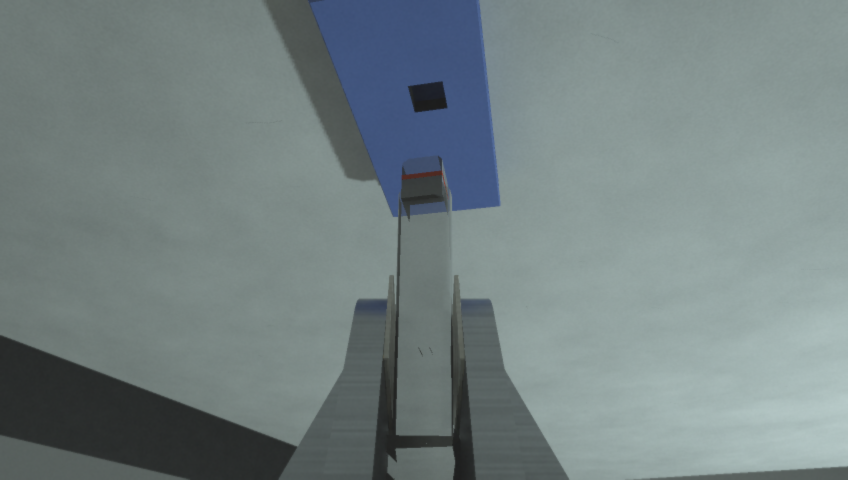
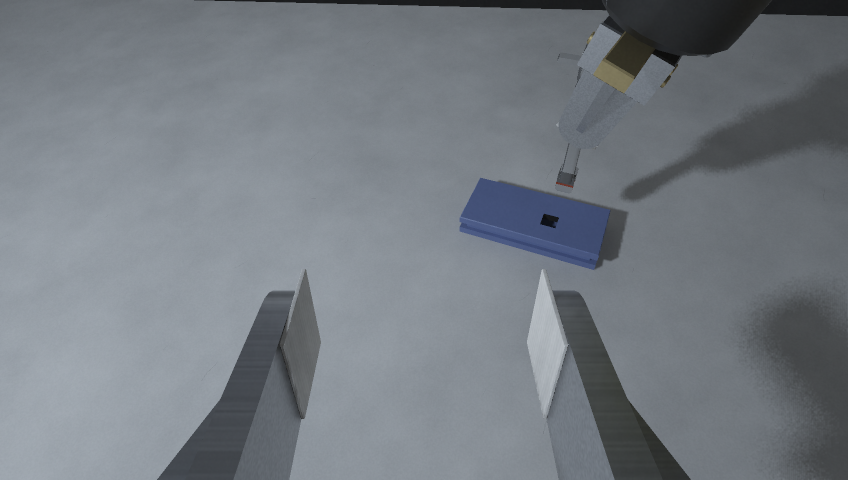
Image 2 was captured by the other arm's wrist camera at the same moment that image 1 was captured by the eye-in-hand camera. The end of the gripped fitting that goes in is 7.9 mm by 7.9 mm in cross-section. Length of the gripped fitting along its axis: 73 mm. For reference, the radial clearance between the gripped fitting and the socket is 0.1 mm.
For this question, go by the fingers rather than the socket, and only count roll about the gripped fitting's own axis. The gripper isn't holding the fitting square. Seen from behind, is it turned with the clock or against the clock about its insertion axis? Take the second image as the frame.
It's turned against the clock.

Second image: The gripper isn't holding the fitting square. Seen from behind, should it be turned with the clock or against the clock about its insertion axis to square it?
It should be turned with the clock.

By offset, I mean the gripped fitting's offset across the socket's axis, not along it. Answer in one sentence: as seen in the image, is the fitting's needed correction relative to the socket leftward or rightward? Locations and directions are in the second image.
Its needed correction is leftward.

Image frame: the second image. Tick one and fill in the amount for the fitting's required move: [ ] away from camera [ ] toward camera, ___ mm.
Away from camera, 1 mm

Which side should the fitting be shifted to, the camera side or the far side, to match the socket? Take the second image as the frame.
The far side, 1 mm.
